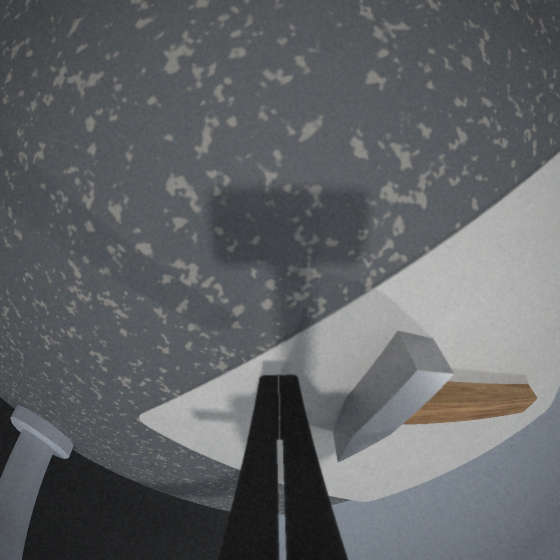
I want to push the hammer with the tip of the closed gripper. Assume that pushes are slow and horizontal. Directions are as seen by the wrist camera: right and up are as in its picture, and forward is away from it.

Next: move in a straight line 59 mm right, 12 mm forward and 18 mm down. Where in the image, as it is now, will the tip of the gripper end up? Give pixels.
(394, 395)

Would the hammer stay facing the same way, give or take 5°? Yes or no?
No

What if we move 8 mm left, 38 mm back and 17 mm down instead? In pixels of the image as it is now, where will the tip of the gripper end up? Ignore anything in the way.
(251, 467)
